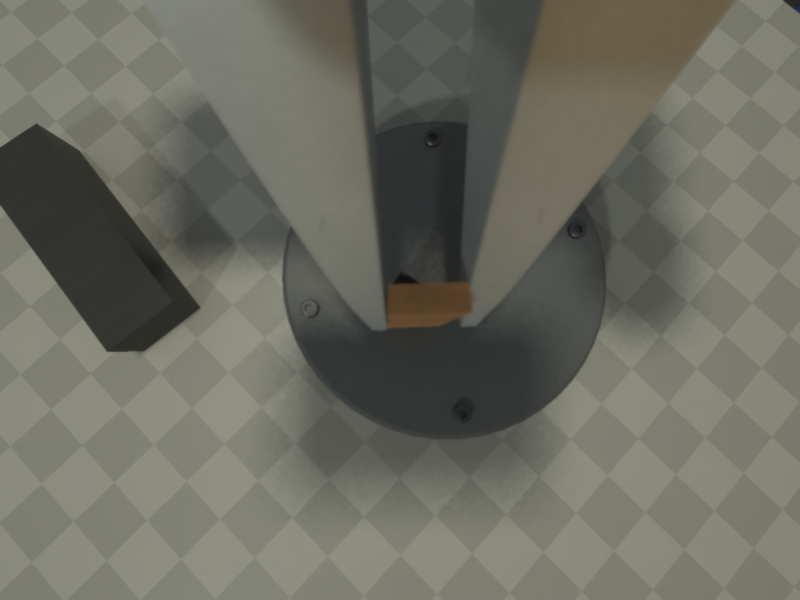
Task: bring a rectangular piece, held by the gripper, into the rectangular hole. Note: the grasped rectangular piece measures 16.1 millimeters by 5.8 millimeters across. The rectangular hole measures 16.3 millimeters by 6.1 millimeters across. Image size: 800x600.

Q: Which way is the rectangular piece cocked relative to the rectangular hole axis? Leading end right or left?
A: Left

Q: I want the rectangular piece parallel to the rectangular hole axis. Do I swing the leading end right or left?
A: Right

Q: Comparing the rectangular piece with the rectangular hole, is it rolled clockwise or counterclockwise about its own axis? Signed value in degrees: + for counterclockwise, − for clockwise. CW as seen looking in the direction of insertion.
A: 36

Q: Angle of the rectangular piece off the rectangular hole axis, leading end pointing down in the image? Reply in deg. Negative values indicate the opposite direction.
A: 0

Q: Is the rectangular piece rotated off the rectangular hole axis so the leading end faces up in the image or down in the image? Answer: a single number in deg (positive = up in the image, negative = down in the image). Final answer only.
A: 0

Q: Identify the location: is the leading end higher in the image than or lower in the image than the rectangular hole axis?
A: Lower

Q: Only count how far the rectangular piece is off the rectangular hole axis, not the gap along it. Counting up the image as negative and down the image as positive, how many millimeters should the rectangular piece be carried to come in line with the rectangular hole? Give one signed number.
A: -7 mm

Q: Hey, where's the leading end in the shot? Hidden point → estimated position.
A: (411, 317)

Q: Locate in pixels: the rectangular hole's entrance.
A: (418, 293)

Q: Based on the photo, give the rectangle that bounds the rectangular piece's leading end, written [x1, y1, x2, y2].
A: [384, 306, 438, 328]

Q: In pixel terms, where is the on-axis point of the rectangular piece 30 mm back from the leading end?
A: (424, 304)

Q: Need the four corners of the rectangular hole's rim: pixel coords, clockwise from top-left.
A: (401, 270), (446, 300), (435, 316), (390, 286)

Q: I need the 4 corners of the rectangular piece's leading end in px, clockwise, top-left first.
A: (384, 308), (437, 306), (438, 326), (385, 328)

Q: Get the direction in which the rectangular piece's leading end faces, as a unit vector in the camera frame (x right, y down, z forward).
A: [-0.06, 0.14, 0.99]

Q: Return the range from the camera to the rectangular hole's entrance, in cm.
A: 10.7 cm

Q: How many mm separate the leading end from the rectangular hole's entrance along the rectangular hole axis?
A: Can't tell exactly from nearly end-on: probably 0 to 8 mm. A look from the side would settle it.

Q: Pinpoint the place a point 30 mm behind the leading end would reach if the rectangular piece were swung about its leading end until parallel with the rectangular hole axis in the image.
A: (418, 304)

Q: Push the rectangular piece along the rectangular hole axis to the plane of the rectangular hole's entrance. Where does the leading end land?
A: (411, 317)

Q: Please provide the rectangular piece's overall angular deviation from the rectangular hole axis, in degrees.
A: 2°
